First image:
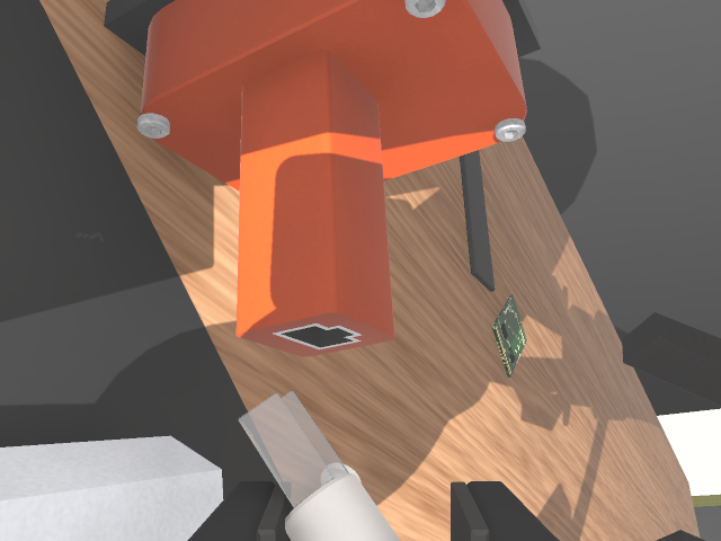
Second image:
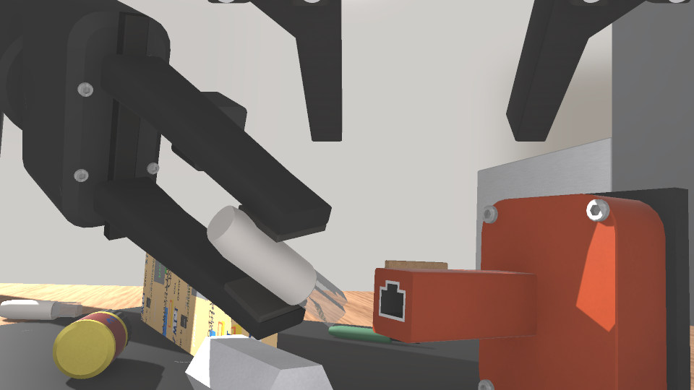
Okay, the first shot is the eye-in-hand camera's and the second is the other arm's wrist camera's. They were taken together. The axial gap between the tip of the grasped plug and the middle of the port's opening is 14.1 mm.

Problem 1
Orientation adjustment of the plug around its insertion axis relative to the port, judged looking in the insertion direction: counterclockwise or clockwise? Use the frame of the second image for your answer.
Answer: counterclockwise
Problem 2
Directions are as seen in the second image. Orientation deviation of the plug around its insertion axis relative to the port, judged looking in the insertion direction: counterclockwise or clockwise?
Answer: clockwise
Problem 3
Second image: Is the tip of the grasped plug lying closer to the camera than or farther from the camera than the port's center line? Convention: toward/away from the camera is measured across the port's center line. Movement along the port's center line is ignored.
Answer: farther
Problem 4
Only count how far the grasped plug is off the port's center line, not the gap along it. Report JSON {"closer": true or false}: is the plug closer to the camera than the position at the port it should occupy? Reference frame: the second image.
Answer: {"closer": false}
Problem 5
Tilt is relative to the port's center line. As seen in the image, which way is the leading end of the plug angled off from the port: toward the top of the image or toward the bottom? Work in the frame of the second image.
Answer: bottom
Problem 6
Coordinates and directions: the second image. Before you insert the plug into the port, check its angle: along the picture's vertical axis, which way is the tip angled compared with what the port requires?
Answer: Down
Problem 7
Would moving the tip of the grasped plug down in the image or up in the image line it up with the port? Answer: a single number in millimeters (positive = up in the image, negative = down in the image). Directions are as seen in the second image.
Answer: 1.4
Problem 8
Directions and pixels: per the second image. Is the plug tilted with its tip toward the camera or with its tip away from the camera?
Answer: It's tilted 17° with its tip away from the camera.
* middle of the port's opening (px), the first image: [318, 337]
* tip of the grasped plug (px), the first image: [263, 415]
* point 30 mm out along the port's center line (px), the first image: [322, 524]
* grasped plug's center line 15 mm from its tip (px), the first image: [318, 499]
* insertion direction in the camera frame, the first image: [-0.05, -0.93, 0.36]
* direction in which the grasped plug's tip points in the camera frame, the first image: [-0.58, -0.72, 0.38]
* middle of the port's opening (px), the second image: [391, 303]
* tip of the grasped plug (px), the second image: [332, 309]
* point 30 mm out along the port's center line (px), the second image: [300, 304]
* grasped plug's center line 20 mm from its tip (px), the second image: [289, 275]
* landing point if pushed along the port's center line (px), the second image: [372, 308]
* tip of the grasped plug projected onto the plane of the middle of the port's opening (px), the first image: [264, 326]
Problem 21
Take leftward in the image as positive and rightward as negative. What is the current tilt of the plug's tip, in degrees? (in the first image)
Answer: 32°
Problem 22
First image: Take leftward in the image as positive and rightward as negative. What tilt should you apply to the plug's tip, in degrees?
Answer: -32°
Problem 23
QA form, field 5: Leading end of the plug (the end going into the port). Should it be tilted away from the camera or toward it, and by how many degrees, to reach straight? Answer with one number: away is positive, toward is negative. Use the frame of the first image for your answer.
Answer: -10°
